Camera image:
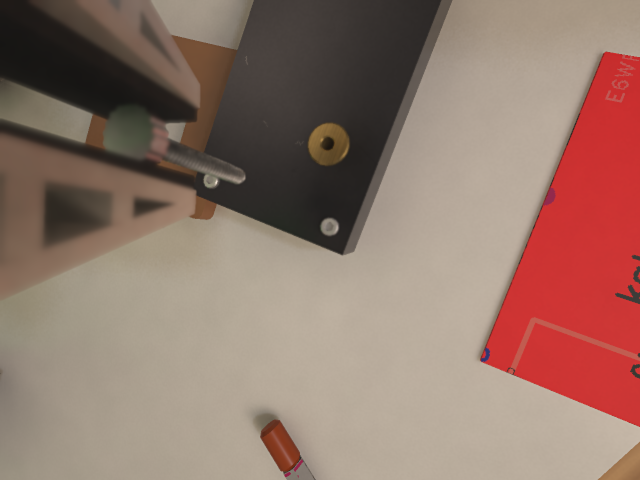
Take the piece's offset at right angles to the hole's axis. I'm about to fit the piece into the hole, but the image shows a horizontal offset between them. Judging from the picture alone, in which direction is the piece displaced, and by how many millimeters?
Left, 12.2 mm.
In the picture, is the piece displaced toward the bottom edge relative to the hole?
Yes
